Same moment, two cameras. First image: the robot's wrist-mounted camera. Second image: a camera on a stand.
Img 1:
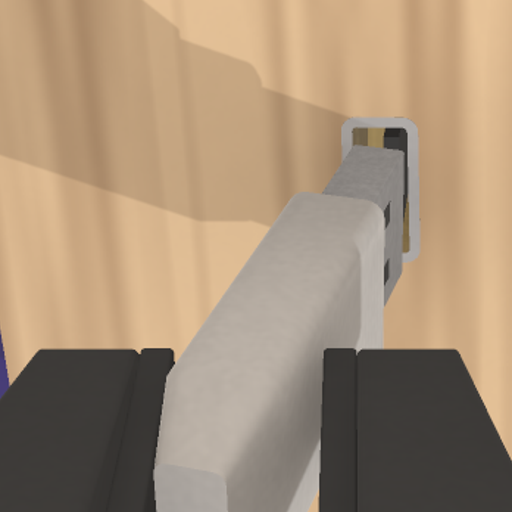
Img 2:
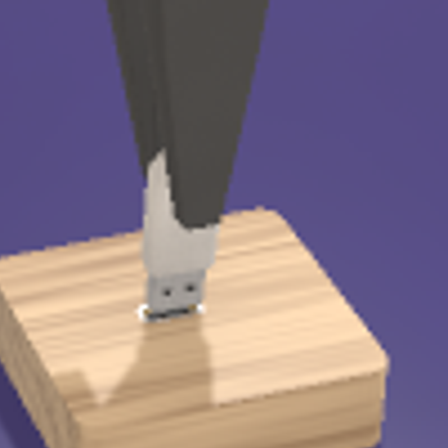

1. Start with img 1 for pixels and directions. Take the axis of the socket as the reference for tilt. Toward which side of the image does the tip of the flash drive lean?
Right
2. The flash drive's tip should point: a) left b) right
a
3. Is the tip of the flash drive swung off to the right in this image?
Yes.
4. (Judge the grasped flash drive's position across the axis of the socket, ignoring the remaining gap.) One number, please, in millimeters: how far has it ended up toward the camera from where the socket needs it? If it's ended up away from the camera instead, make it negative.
-0.7 mm
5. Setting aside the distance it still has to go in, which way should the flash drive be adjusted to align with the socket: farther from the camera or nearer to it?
Nearer
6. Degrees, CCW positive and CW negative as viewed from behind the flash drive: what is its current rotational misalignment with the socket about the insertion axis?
-2°
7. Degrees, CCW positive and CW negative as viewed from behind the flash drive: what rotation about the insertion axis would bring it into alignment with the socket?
2°
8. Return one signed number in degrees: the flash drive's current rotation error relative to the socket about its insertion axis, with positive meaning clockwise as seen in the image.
2
